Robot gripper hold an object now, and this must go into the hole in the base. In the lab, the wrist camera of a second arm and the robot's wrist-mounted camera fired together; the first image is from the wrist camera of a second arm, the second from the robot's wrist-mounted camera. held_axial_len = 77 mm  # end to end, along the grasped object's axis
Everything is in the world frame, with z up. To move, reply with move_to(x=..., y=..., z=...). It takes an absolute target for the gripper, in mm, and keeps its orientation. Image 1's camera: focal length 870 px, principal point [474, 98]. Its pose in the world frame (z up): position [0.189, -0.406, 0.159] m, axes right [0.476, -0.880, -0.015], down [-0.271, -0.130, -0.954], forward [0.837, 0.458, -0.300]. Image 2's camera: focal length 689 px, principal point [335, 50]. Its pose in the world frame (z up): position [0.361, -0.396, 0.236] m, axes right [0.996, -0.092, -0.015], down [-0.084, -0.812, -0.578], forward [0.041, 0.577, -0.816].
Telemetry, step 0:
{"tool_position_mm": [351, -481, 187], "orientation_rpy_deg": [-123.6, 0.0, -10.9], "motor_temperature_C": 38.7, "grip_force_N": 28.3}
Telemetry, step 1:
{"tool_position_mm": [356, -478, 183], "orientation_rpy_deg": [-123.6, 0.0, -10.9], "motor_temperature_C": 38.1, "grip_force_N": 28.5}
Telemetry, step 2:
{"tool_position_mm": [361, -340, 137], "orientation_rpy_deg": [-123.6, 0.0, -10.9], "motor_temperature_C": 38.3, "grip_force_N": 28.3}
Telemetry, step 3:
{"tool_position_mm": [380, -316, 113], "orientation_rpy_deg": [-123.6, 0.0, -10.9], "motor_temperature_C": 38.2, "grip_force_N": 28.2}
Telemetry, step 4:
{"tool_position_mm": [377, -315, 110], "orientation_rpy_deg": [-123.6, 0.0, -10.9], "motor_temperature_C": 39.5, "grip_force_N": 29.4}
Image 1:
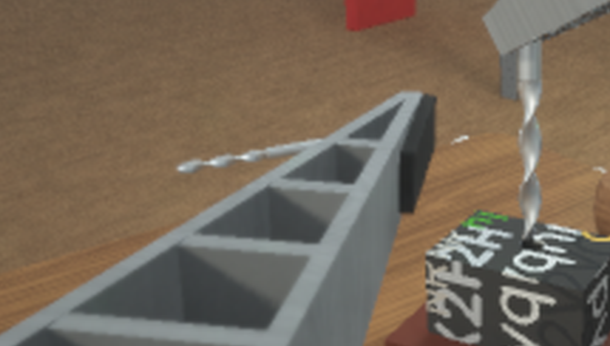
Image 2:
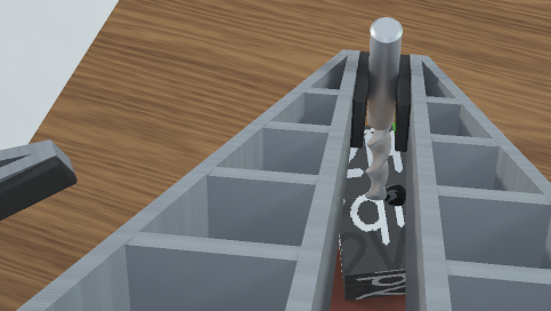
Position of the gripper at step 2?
[361, -340, 137]
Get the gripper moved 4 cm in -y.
move_to(x=377, y=-355, z=110)
